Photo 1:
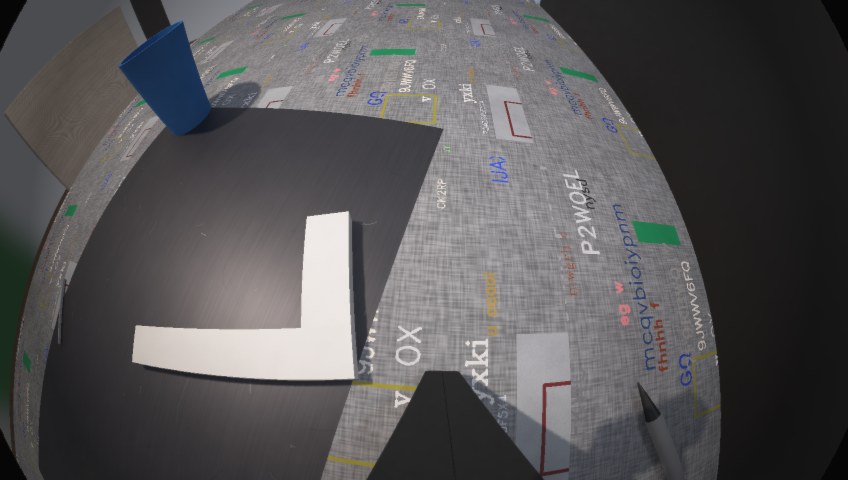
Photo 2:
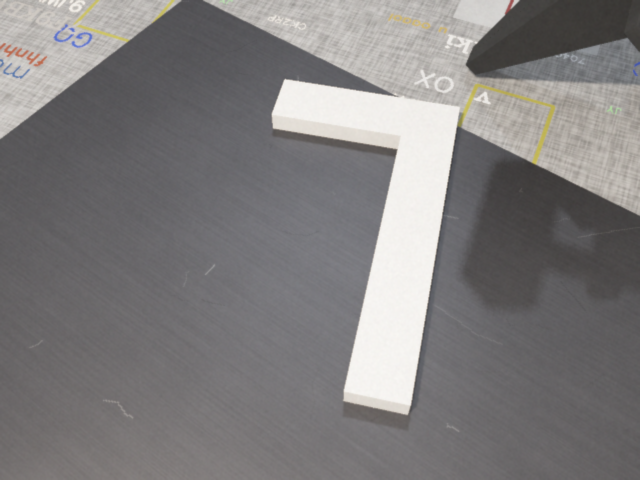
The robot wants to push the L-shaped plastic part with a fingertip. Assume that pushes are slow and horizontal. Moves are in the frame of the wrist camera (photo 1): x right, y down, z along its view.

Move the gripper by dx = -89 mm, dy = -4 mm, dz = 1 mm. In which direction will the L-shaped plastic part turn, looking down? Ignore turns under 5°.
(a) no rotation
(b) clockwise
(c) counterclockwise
b
